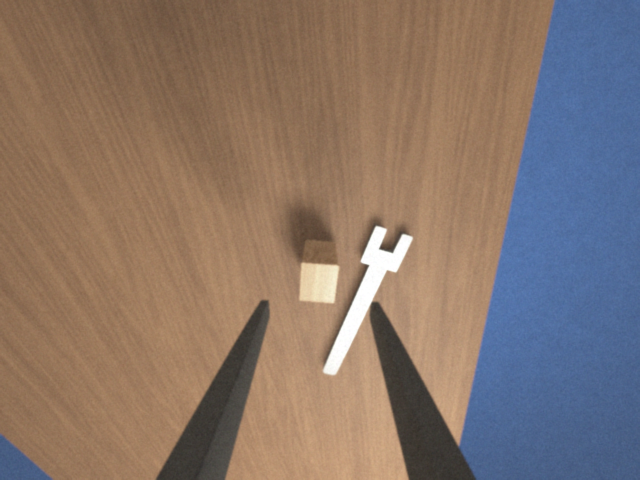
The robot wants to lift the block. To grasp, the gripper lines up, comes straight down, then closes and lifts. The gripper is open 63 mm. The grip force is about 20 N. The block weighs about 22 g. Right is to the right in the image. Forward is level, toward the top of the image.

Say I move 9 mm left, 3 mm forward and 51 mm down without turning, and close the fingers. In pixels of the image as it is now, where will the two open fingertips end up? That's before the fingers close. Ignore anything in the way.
(271, 263) and (347, 264)

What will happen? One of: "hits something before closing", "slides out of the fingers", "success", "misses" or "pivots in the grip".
success

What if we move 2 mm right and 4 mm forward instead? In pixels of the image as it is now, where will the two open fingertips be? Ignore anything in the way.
(271, 302) and (373, 303)

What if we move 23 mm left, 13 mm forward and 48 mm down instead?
(252, 254) and (331, 255)
